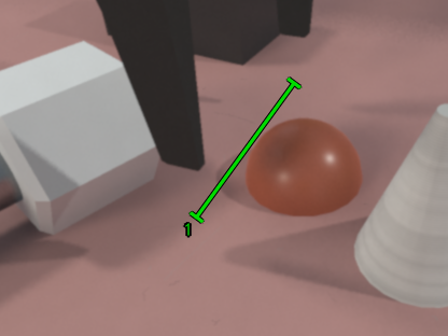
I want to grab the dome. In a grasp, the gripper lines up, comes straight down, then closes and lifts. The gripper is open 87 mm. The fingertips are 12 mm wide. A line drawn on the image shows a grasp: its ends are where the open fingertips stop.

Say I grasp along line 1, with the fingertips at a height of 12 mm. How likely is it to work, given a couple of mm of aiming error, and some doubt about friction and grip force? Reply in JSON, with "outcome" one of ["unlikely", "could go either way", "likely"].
{"outcome": "unlikely"}
